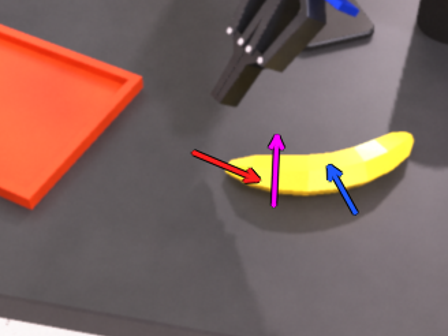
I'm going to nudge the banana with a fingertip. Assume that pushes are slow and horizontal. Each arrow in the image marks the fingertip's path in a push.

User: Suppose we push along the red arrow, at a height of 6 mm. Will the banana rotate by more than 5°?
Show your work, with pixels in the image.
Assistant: The push goes from [194, 152] to [257, 179].
In the image, it goes mostly right.
The center of mass is at [330, 167]. Projected to the push's height, it's at [329, 172].
The push's line passes below the center of mass.
Pushing right, below the center of mass, turns it counterclockwise.
Answer: Yes.
